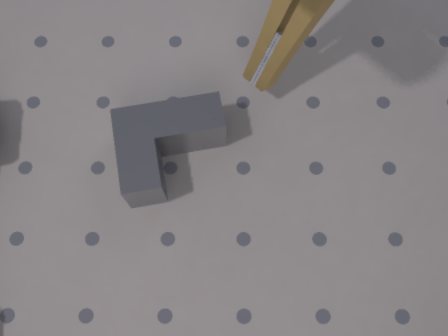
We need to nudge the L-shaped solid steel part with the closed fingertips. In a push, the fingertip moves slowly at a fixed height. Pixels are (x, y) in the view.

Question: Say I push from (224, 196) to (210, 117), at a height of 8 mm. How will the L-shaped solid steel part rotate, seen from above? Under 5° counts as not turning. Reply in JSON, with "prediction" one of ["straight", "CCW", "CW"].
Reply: {"prediction": "CCW"}
